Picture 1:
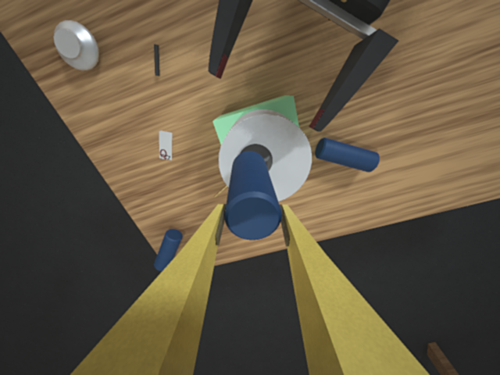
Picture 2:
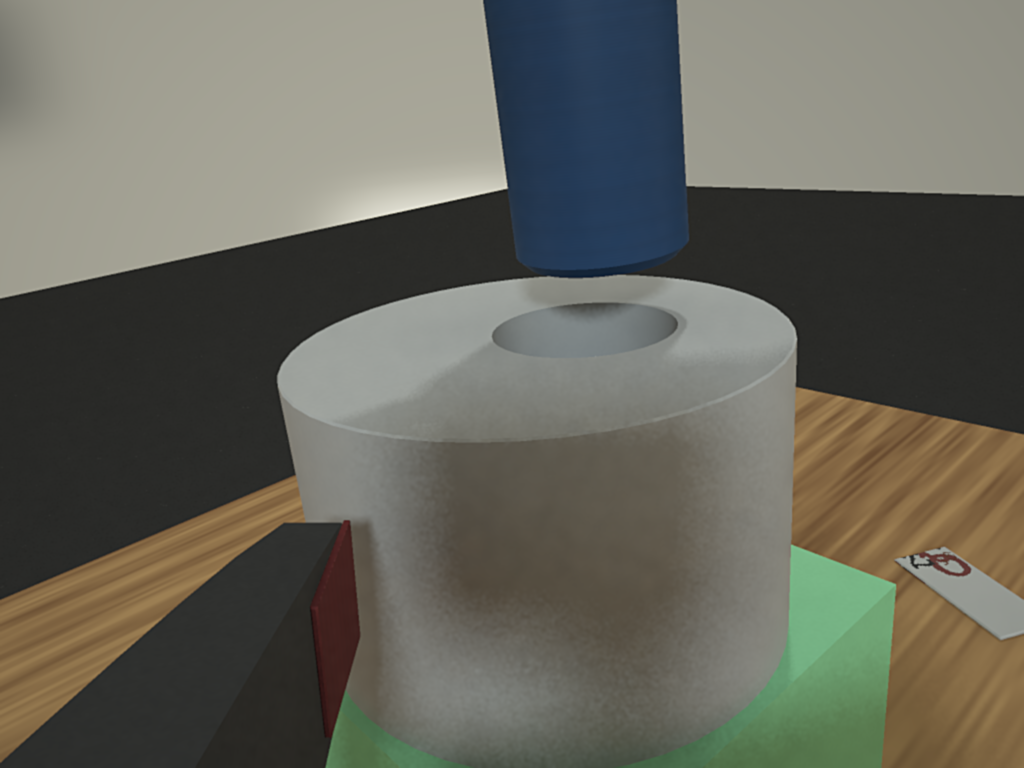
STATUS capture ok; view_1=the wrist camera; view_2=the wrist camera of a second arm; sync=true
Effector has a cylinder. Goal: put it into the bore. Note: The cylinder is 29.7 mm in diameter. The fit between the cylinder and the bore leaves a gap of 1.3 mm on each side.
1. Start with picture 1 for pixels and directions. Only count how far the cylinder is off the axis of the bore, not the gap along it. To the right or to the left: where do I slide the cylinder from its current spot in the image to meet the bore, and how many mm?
To the right, 5.5 mm
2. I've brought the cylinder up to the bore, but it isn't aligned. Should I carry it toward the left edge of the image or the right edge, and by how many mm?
The right edge, 5.5 mm
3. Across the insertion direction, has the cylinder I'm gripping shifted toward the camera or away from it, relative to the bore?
It has shifted away from the camera.
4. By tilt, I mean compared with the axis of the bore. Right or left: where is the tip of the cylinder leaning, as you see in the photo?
left
